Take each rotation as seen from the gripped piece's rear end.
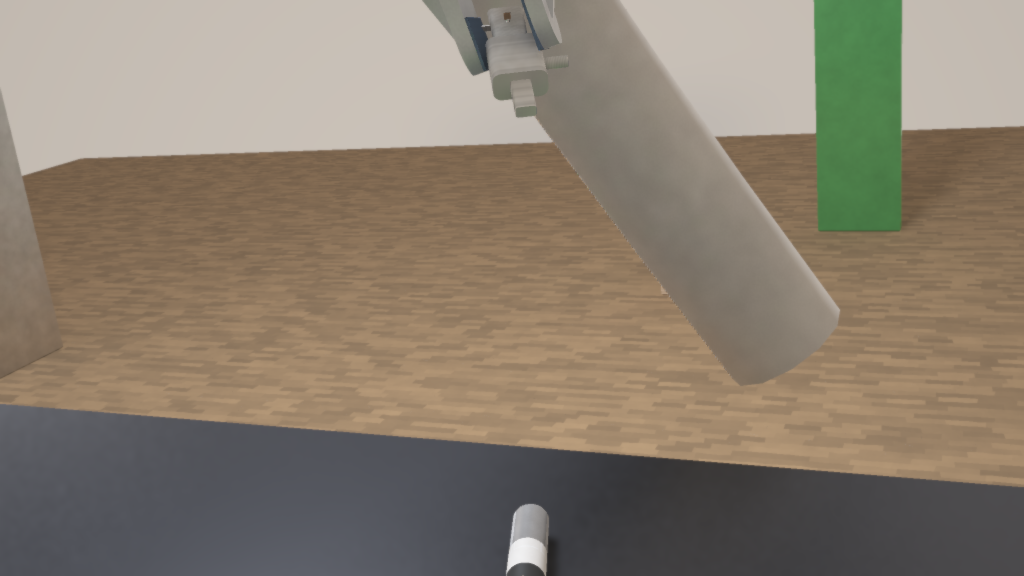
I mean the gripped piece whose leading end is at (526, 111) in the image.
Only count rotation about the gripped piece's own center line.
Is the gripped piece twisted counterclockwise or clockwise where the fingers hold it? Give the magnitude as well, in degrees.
19° counterclockwise

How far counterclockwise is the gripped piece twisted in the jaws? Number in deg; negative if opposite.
19

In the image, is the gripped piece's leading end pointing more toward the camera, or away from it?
toward
